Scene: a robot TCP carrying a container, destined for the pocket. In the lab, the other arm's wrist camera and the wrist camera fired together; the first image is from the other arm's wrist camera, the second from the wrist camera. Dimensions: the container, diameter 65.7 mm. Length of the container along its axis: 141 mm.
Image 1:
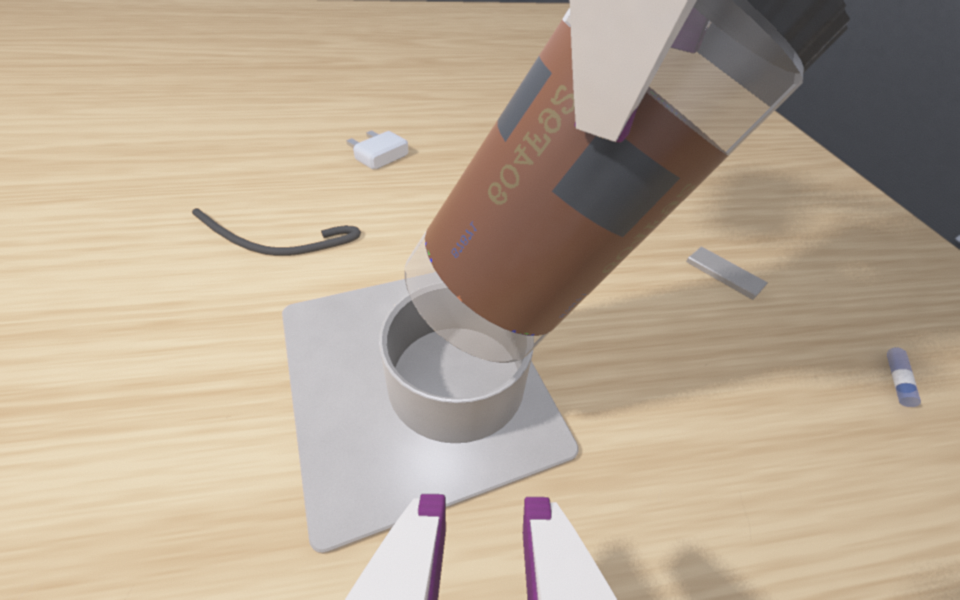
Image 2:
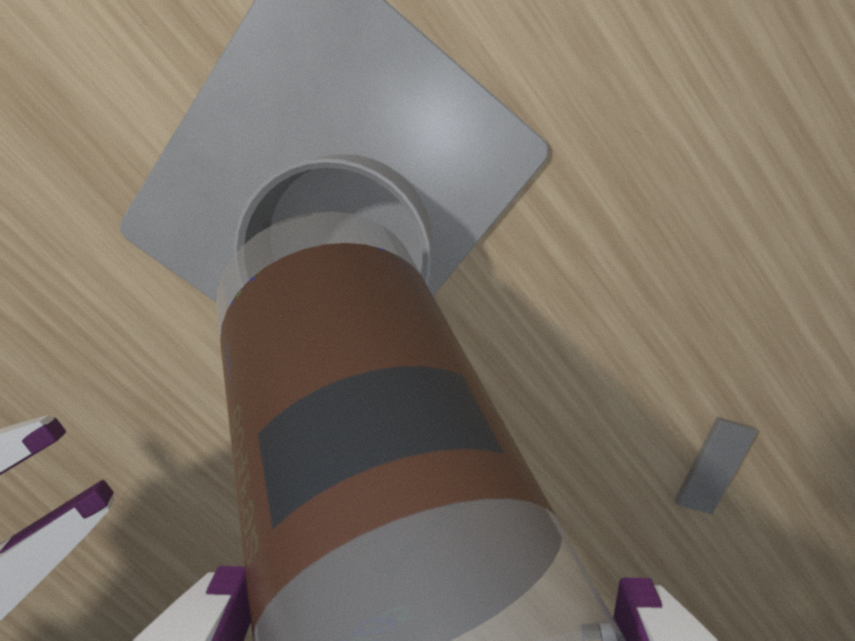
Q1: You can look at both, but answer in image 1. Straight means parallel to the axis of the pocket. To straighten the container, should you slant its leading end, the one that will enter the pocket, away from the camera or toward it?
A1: away
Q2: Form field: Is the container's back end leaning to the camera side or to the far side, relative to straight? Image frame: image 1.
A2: The back end leans 8° to the far side.
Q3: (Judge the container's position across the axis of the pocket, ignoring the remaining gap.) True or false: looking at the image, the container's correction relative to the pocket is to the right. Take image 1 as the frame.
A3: False
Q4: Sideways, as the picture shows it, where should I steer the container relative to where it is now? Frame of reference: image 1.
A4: Further left
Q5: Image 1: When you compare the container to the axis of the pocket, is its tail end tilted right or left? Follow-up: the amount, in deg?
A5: Right, 30°
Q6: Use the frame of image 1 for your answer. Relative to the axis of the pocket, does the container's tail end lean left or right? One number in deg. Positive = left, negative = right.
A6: -30
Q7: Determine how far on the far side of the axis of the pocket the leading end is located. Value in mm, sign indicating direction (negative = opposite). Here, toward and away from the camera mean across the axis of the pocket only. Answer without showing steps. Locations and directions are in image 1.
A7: -3
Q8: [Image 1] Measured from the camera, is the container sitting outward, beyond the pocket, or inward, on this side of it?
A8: Inward
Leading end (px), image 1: [471, 302]
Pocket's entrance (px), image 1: [457, 334]
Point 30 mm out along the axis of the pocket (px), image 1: [458, 290]
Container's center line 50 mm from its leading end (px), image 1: [541, 216]
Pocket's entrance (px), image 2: [332, 261]
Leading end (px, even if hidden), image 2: [320, 296]
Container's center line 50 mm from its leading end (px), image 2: [356, 406]
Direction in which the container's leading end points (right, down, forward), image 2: [-0.33, -0.63, 0.70]
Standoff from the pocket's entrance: 25 mm
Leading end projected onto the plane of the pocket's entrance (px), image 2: [334, 278]
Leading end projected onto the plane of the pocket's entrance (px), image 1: [469, 339]
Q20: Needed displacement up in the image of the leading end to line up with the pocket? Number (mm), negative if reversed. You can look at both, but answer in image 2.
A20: +6
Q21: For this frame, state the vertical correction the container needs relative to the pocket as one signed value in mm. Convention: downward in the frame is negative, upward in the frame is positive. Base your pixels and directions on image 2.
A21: +6 mm
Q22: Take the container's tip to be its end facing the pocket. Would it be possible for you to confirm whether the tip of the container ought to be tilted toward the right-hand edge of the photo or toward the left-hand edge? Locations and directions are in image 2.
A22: It ought to be tilted toward the right-hand edge.
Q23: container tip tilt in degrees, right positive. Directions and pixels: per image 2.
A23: -20
